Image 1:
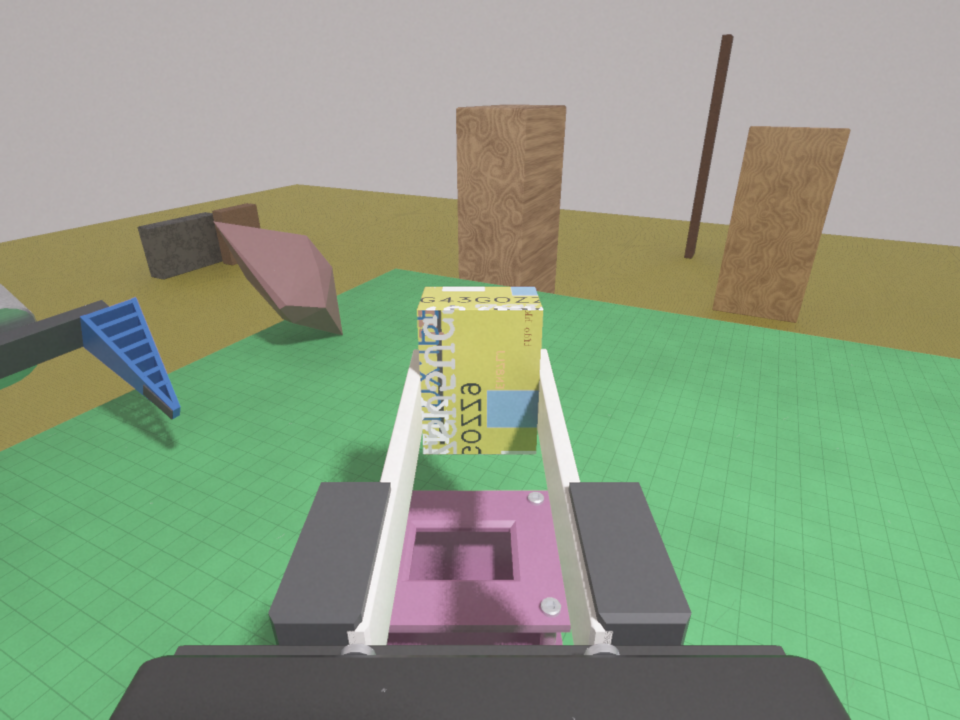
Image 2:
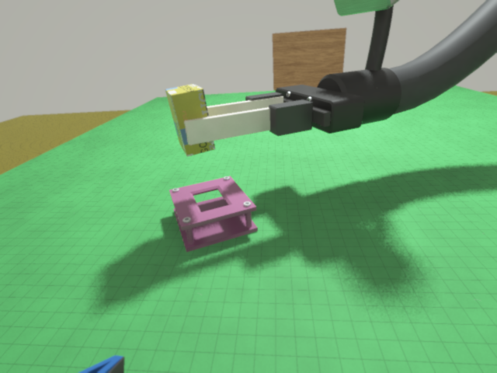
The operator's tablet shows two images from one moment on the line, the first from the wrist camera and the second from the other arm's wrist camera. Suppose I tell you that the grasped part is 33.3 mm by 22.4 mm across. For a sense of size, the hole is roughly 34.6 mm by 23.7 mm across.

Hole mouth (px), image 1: (462, 548)
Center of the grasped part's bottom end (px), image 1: (480, 435)
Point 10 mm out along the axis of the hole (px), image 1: (461, 526)
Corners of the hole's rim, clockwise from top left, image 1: (415, 524), (510, 524), (514, 576), (408, 576)
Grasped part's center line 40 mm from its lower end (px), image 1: (479, 313)
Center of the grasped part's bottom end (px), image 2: (196, 146)
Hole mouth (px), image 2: (209, 197)
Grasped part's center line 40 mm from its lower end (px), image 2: (184, 95)
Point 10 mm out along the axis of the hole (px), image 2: (208, 187)
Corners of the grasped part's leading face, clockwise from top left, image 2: (179, 144), (205, 138), (215, 149), (187, 157)
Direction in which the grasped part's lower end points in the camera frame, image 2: [0.13, 0.87, 0.48]
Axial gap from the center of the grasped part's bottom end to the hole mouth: 4.51 cm
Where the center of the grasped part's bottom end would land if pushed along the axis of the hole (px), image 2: (204, 195)
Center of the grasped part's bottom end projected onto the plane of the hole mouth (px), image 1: (480, 542)
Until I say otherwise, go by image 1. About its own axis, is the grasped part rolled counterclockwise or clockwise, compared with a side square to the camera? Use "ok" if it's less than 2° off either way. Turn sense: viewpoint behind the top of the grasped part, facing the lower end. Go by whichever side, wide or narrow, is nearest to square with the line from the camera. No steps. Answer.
ok
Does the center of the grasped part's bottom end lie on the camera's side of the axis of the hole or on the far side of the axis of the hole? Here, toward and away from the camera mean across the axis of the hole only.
Far side
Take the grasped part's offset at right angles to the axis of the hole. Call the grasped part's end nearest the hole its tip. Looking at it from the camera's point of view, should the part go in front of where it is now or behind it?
front
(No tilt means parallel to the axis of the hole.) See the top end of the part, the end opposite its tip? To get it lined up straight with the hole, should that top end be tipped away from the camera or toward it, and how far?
Toward the camera, 4 degrees.
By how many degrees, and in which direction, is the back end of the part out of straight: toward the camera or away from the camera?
4°, away from the camera
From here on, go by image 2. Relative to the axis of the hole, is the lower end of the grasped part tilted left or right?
Right
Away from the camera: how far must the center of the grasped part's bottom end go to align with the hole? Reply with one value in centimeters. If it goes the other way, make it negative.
-0.55
